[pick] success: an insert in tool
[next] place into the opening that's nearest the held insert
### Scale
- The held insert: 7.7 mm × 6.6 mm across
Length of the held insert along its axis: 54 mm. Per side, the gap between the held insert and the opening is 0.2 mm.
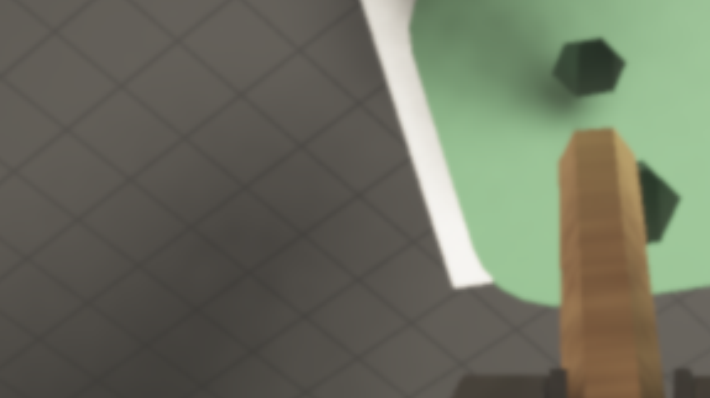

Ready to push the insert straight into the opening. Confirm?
Not yet. Swing the insert's tail end 2 degrees left and 9 degrees away from the camera, pivoting on its tip. Roll it 7 degrees counterclockwise, as seen from its tail end. Move the insert 0.9 mm left and 3.9 mm towards the camera. Then guide it straight in.
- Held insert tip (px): (596, 156)
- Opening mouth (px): (589, 67)
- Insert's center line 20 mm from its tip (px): (604, 267)
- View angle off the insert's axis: 28 degrees
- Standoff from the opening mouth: 10.1 mm
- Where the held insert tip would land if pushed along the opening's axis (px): (597, 98)
